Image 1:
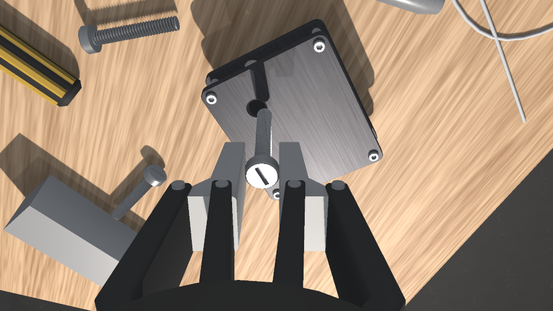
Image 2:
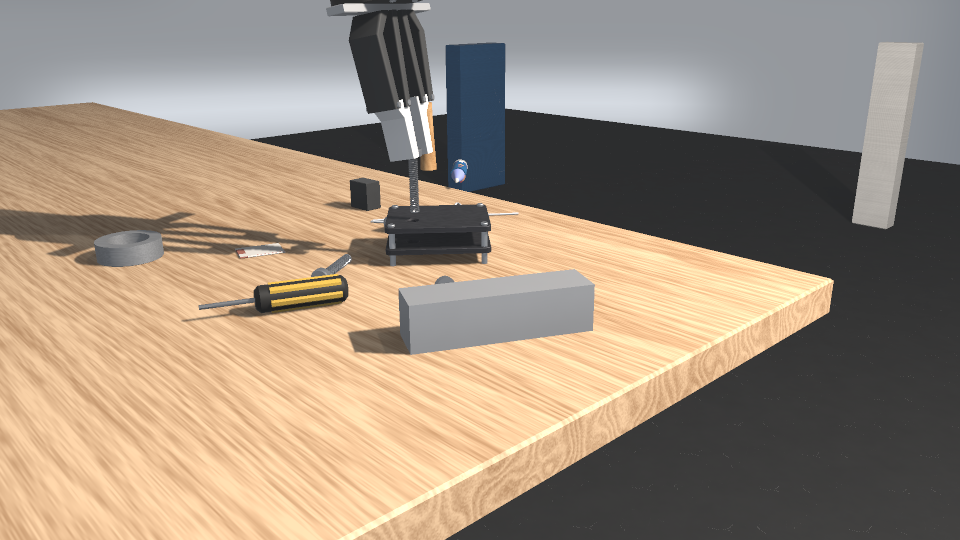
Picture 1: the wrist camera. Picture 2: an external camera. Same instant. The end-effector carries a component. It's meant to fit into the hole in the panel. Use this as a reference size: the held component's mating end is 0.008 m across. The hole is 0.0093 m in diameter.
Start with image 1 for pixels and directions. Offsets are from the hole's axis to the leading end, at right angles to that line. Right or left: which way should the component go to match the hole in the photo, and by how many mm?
Left, 4 mm
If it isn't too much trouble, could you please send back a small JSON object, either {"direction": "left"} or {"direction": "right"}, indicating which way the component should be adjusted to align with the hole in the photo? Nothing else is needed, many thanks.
{"direction": "left"}
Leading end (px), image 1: (264,114)
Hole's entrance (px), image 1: (256,108)
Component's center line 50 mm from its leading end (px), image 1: (262,172)
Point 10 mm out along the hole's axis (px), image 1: (256,117)
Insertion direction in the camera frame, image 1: [0.00, -0.58, 0.81]
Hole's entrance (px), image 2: (412,220)
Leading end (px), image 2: (414,211)
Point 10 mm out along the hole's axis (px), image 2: (412,208)
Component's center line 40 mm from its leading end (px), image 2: (413,164)
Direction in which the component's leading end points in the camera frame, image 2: [0.01, 0.95, 0.32]
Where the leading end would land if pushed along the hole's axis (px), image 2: (415,219)
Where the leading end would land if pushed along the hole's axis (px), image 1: (264,108)
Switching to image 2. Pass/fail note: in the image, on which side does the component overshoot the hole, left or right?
Right
